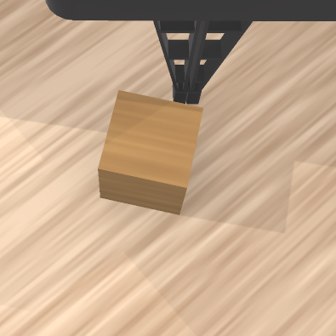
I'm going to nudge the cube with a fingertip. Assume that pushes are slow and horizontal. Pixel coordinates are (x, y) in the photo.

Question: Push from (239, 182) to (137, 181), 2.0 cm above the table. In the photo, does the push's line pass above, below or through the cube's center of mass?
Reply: Below it

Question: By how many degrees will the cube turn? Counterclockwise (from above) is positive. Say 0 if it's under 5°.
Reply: -45
